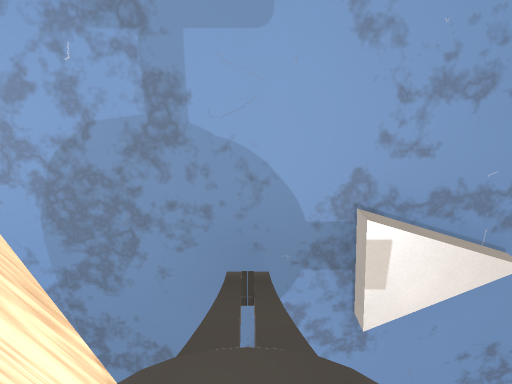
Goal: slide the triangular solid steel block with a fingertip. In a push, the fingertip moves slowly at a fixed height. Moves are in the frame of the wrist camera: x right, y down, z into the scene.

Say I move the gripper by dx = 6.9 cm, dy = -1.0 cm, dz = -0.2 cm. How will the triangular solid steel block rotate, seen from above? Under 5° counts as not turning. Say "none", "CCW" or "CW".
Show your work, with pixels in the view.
The push goes from (247, 274) to (406, 253).
In the view, it goes mostly right.
The center of mass is at (412, 267).
The push's line passes above the center of mass.
Pushing right, above the center of mass, turns it clockwise.
Answer: CW
